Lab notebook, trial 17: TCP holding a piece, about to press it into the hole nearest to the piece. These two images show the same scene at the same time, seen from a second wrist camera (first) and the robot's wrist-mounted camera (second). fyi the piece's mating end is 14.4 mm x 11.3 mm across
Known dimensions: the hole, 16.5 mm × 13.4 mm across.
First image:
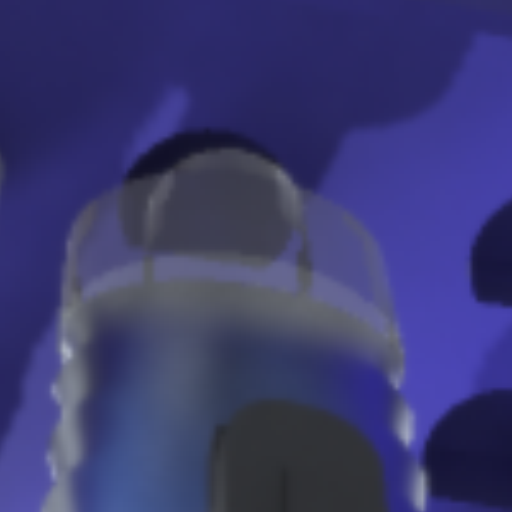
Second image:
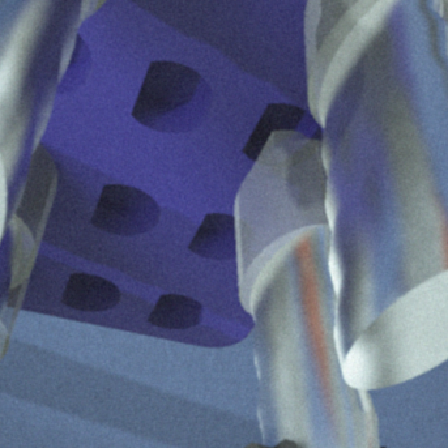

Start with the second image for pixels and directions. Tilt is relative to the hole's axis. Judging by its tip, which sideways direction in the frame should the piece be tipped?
Right

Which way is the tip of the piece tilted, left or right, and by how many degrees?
Left, 5 degrees

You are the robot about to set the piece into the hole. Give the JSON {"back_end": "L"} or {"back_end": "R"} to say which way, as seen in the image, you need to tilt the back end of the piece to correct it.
{"back_end": "L"}

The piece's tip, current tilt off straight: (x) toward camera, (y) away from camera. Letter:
x

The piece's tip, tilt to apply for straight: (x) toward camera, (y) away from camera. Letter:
y

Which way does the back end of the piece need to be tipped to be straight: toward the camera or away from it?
The back end needs to be tipped toward the camera.

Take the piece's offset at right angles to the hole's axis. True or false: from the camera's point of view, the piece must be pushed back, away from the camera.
False

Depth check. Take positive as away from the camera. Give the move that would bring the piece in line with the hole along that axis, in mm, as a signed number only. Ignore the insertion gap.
-1.8
